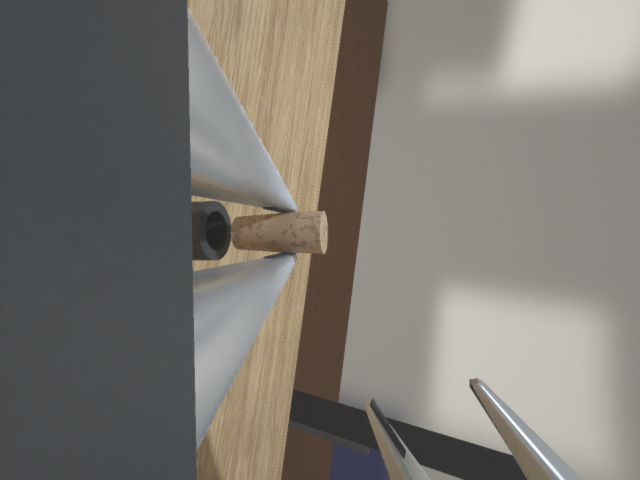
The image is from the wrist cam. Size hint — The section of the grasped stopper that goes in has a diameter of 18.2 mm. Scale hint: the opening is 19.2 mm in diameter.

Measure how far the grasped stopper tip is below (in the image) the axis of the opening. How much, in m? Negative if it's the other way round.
0.001

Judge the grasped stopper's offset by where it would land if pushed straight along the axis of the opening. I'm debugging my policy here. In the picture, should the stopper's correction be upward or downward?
Upward
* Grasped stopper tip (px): (238, 233)
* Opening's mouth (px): (216, 230)
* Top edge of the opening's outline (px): (216, 210)
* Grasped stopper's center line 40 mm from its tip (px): (321, 232)
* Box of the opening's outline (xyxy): [205, 210, 227, 250]
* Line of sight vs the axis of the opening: 59°
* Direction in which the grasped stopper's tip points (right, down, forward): [-0.98, 0.00, 0.19]
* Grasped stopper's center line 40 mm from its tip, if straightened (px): (321, 232)
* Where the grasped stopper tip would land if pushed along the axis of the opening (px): (218, 233)
